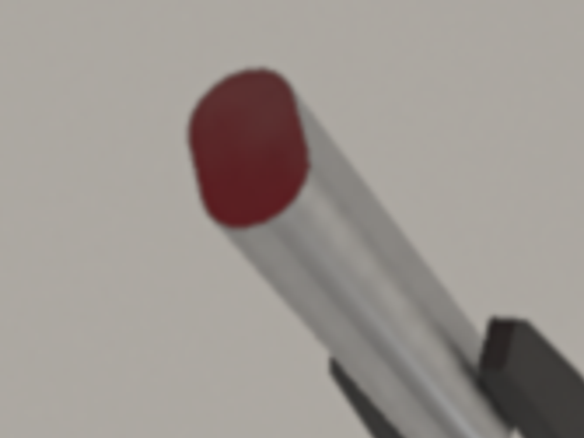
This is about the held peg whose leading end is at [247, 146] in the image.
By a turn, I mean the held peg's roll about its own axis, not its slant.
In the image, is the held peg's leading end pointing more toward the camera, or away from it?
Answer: Toward
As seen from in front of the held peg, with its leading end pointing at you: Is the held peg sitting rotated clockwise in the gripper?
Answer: No
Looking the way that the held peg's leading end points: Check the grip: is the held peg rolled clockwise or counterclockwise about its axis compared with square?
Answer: Clockwise
